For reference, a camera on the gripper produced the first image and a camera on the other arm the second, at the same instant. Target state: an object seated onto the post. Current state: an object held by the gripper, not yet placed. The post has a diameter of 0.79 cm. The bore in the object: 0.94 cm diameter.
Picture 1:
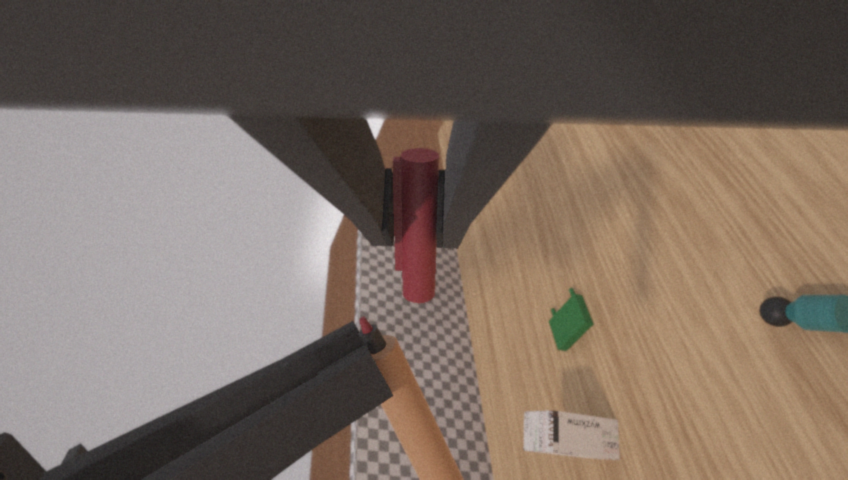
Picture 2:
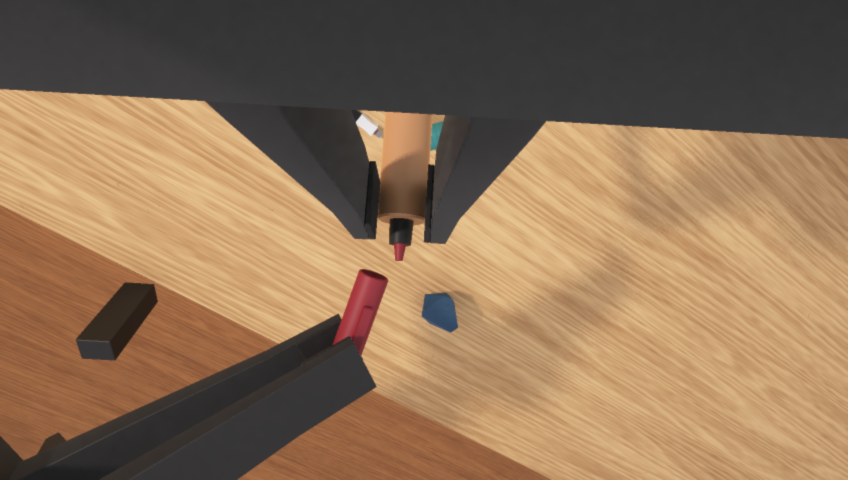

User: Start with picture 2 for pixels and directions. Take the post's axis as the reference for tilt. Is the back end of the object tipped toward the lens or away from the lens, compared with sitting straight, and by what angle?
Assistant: Away from the lens, 19°
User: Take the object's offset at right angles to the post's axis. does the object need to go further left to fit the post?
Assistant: no
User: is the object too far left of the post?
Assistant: yes
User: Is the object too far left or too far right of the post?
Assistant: left
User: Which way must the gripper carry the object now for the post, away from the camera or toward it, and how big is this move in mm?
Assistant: Toward the camera, 21.3 mm.
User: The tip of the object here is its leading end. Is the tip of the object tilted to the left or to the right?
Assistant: The tip is tilted to the right.
